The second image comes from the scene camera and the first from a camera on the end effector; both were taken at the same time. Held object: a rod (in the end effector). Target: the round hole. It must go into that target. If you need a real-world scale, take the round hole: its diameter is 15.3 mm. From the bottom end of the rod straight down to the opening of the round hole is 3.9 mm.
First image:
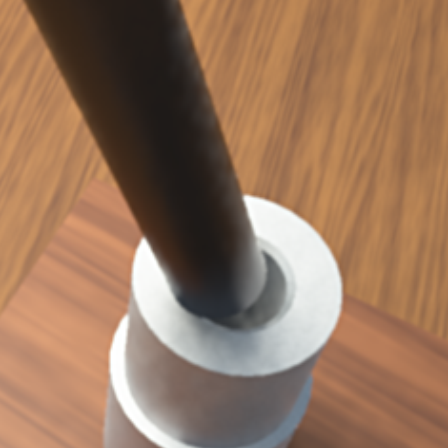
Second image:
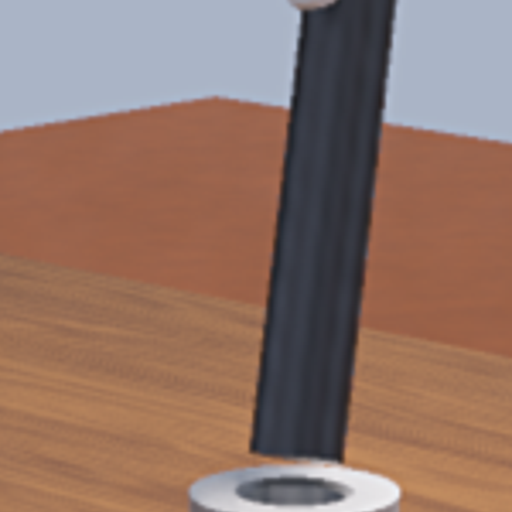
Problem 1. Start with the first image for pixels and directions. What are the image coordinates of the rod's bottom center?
(217, 275)
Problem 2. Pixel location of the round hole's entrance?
(236, 280)
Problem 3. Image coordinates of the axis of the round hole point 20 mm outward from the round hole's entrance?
(258, 206)
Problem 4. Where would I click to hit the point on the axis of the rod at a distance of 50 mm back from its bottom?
(127, 57)
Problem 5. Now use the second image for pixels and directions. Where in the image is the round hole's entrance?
(294, 491)
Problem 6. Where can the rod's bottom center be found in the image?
(296, 459)
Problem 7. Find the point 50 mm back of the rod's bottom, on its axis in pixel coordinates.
(335, 121)
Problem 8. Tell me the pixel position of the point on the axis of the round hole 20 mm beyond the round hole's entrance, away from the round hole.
(294, 356)
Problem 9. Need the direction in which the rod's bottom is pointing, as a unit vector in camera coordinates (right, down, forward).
[-0.12, 0.98, -0.18]
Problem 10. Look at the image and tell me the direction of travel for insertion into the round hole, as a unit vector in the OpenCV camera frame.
[0.00, 0.99, 0.11]
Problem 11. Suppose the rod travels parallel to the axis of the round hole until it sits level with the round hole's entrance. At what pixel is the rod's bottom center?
(296, 485)
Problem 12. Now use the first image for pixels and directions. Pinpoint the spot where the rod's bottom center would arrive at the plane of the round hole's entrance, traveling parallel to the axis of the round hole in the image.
(213, 287)
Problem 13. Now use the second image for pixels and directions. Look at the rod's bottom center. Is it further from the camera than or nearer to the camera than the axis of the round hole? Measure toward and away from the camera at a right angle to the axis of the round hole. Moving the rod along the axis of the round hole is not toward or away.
further
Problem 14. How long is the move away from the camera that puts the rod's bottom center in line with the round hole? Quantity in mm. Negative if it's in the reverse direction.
-3.7
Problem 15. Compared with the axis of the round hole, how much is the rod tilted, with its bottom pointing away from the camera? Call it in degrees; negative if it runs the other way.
-17
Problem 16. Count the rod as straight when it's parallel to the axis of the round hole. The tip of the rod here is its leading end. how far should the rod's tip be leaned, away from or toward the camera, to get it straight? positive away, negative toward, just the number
+17°
